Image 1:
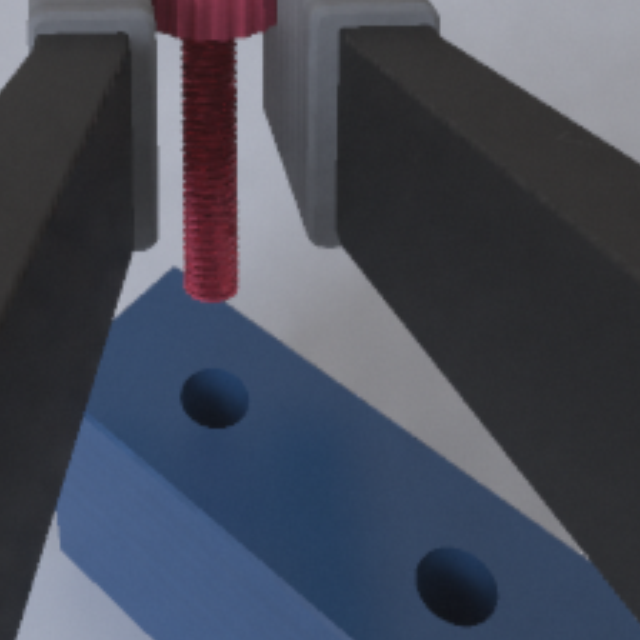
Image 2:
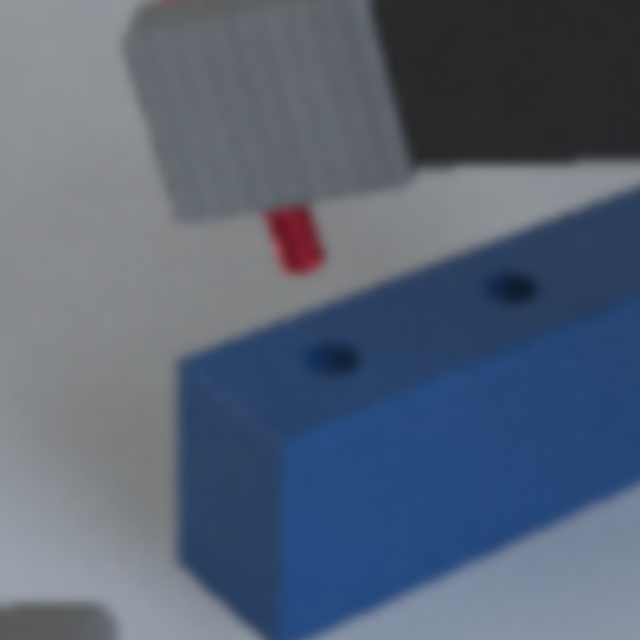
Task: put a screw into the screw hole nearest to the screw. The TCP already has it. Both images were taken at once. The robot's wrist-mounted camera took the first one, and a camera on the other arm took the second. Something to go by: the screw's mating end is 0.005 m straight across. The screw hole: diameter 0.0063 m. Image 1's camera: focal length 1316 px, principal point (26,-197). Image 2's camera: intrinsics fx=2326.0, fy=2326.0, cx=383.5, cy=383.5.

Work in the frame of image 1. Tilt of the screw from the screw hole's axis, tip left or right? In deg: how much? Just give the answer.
0°
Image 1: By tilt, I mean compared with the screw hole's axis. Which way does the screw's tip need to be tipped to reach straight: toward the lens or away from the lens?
Away from the lens, by 19°.
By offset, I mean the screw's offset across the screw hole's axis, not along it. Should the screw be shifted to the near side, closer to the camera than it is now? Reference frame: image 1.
Yes
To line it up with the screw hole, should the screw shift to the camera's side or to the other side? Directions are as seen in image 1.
the camera's side
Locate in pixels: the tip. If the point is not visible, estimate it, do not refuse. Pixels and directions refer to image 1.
(211,288)
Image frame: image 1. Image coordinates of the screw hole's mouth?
(214,397)
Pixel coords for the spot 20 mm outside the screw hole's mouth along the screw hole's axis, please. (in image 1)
(213,244)
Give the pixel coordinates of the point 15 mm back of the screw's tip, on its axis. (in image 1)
(209,132)
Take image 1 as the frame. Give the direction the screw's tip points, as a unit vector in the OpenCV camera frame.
[0.03, 0.98, 0.17]
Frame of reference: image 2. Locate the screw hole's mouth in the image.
(330,358)
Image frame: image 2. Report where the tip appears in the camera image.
(305,264)
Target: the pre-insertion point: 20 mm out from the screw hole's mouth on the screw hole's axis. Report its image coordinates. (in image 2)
(337,190)
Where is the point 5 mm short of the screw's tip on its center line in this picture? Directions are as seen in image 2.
(290,222)
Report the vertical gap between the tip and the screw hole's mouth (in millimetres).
11 mm
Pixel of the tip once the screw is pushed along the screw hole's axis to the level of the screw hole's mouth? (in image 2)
(302,355)
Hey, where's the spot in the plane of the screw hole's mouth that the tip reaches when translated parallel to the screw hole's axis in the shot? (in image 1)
(212,370)
